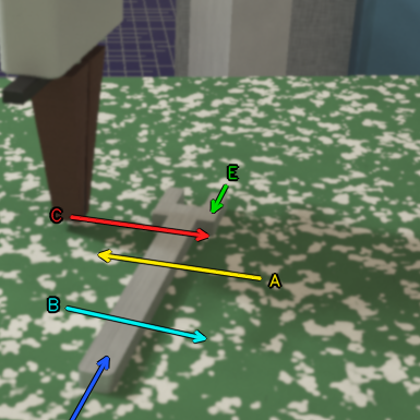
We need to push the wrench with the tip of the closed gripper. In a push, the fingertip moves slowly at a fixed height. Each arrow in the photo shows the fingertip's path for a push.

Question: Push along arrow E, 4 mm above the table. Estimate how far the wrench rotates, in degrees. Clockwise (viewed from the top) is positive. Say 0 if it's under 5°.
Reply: 0
